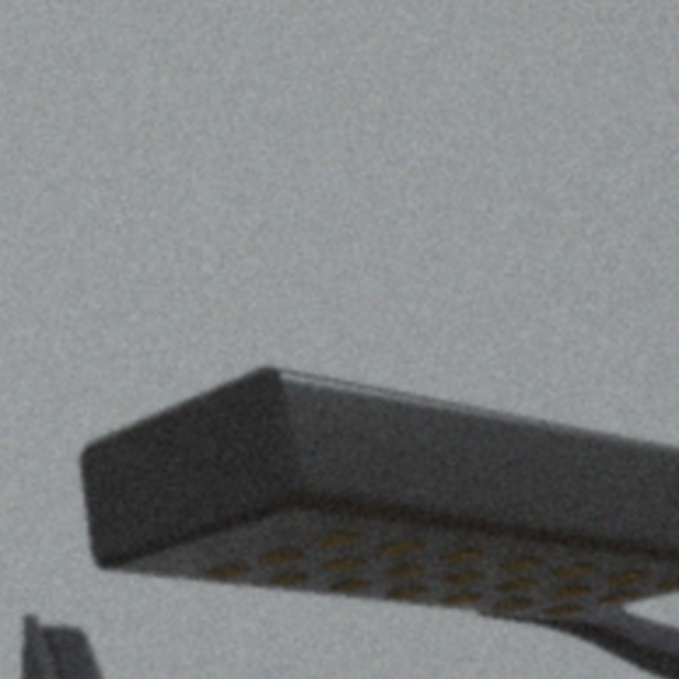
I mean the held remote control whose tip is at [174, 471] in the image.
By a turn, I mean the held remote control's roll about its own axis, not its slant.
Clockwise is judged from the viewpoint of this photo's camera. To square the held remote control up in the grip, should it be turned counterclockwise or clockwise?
Counterclockwise
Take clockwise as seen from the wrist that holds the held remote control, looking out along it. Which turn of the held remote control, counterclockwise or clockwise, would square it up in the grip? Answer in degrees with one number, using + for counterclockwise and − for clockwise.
-10
